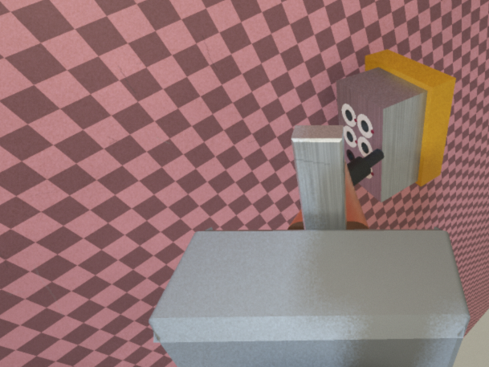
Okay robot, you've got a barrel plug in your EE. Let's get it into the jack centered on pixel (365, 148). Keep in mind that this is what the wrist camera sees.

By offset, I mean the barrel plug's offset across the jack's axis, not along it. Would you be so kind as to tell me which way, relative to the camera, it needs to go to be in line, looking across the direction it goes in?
Away from the camera
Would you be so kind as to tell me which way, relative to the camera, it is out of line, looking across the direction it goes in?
Toward the camera
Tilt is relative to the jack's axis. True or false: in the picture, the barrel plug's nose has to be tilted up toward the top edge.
False
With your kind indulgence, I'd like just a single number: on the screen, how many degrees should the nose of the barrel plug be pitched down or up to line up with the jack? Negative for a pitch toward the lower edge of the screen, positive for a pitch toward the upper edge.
-8°
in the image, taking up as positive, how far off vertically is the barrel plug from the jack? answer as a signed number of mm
-5 mm
